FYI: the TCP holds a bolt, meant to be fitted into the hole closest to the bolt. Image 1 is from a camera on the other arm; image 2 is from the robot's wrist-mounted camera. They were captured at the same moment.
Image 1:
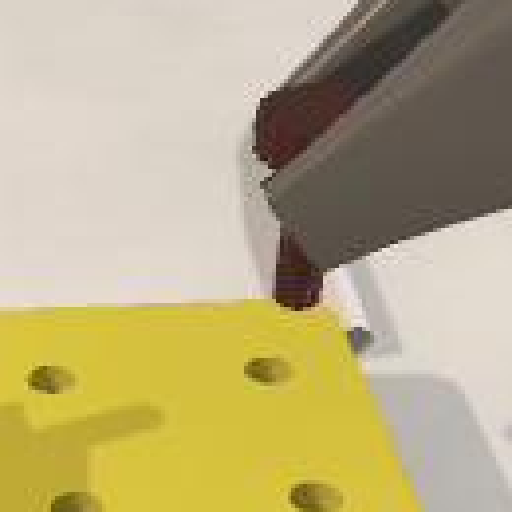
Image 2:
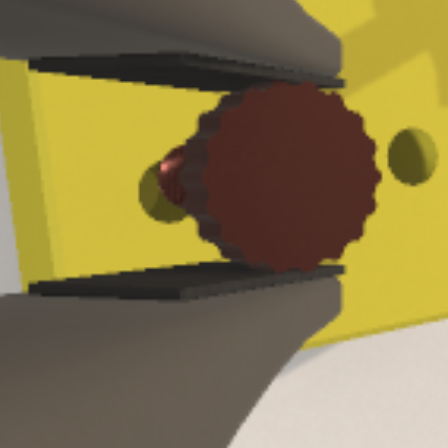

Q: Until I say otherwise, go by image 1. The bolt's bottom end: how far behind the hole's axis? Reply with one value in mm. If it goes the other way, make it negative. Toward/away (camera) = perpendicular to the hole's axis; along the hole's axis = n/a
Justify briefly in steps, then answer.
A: Image 1: leading end at [295, 299], hole at [269, 370]
Image 2: leading end at [188, 176], hole at [169, 191]
Let g be the gap along the axis, d the offset away from image 1's camera, and s the offset to the right in image 1
s ≈ 2.0 mm
In image 1 it looks 8.8 mm out along the axis: 0.86 g + 0.52 d = 8.8
In image 2 it looks -1.4 mm across the axis (down is positive): 1.0 d - 0.1 s = -1.4
Solving: g = 11.0 mm, d = -1.2 mm
Answer: -1.2
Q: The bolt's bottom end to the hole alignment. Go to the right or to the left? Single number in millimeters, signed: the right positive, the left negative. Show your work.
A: Leading end at [295, 299], hole at [269, 370]
Gap along the axis ≈ 11.0 mm
Pushed straight in, it lands at [284, 377]
Its miss has a component of 16.4 px to the right
Scale that way ≈ 8.12 px/mm
Offset = 16.4 / 8.12 = 2.0 mm
Answer: -2.0
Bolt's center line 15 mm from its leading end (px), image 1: [312, 183]
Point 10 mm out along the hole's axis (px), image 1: [278, 299]
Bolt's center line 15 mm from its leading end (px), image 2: [250, 176]
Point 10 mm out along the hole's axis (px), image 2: [204, 192]
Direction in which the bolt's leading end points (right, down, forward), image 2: [-0.49, 0.00, 0.87]
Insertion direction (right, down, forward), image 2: [-0.49, 0.00, 0.87]
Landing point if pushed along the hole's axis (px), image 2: [151, 176]
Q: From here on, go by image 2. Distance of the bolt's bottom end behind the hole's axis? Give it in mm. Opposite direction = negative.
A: -1.9
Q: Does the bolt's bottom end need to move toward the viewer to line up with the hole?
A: No
